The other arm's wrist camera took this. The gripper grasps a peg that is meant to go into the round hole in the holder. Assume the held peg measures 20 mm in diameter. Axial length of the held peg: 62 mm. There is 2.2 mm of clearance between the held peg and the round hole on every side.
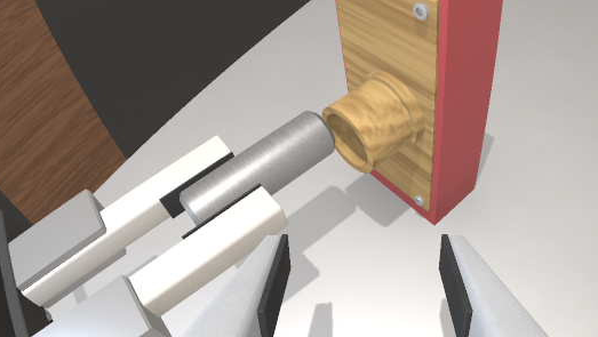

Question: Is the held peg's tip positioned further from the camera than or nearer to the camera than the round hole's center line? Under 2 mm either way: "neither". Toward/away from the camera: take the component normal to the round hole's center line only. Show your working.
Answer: Tip at (322, 129), round hole at (346, 140)
Gap along the axis ≈ 2.7 mm
Pushed straight in, it lands at (327, 125)
Its miss has a component of 6.7 px further from the camera
Scale that way ≈ 0.92 px/mm
Offset = 6.7 / 0.92 = 7.3 mm
So: further

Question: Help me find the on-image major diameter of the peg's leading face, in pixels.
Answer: 40 px

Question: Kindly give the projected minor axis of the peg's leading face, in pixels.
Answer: 14 px

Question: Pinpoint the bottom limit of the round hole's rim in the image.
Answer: (364, 166)

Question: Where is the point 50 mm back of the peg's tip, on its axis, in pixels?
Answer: (217, 200)

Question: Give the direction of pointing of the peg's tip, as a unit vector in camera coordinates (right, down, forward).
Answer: [0.74, -0.51, 0.43]

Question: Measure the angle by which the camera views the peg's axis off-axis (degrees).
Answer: 70°

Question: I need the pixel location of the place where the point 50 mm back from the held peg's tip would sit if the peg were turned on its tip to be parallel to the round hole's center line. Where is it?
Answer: (217, 200)

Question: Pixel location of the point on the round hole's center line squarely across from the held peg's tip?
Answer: (340, 144)

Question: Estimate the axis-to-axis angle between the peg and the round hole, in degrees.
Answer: 0°
